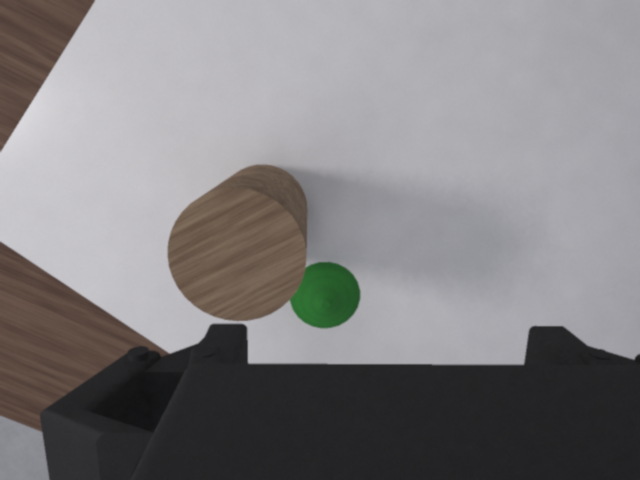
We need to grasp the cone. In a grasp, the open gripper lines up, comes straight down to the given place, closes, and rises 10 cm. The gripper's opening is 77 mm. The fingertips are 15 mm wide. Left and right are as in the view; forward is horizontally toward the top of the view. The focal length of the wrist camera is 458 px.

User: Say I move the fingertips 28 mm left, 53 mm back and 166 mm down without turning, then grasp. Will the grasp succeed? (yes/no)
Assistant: no

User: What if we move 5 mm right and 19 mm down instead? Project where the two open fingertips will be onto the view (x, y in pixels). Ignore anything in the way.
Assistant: (273, 324) and (515, 326)

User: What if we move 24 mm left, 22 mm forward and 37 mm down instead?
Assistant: (189, 243) and (414, 245)

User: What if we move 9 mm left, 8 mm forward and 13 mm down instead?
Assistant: (220, 307) and (476, 309)

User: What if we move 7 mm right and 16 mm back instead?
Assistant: (275, 405) and (542, 406)
